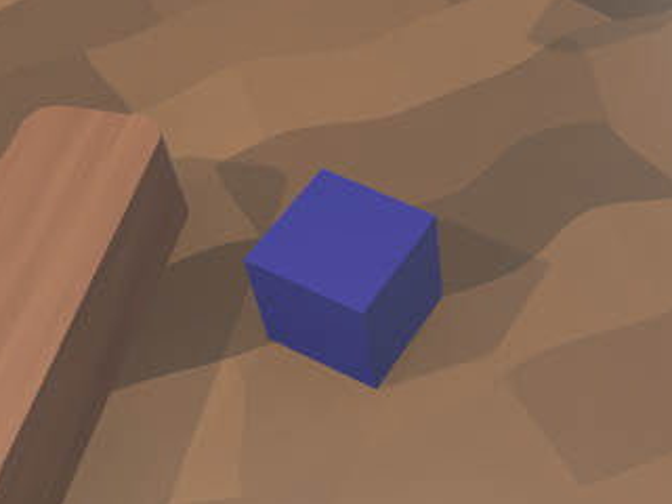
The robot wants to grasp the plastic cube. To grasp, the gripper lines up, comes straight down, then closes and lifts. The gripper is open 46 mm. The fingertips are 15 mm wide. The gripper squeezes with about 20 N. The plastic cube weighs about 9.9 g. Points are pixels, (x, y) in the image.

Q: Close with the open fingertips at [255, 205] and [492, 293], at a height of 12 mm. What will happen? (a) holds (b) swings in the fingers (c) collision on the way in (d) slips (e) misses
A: a
